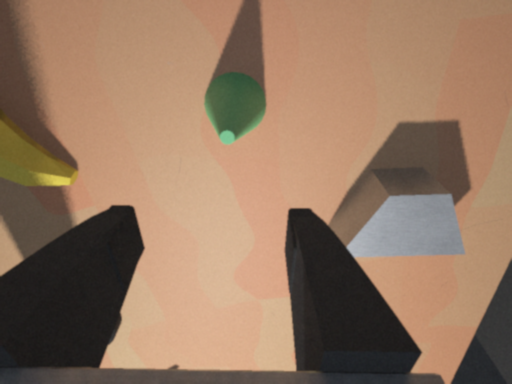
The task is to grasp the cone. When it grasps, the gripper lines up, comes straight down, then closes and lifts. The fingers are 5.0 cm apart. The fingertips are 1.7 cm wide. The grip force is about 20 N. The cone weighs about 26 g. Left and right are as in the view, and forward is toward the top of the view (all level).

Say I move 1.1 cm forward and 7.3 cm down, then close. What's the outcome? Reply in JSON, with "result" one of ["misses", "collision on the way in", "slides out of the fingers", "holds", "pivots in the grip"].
{"result": "holds"}
